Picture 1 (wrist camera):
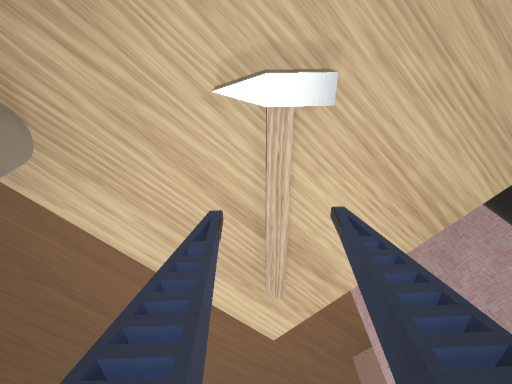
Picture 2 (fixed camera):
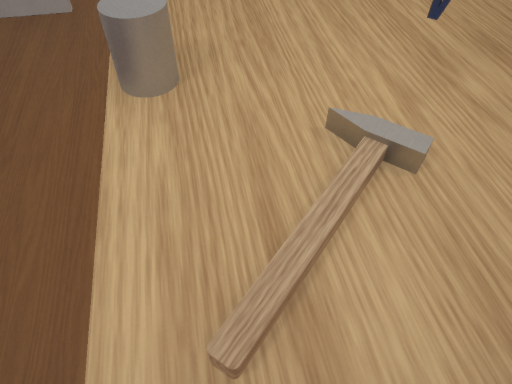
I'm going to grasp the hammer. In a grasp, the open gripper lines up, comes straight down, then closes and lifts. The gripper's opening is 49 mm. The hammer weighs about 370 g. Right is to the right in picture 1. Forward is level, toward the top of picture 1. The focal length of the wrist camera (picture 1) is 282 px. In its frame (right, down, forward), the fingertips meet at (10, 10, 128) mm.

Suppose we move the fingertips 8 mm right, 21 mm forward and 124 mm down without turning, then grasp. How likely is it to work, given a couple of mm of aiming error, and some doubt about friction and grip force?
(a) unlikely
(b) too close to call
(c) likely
b
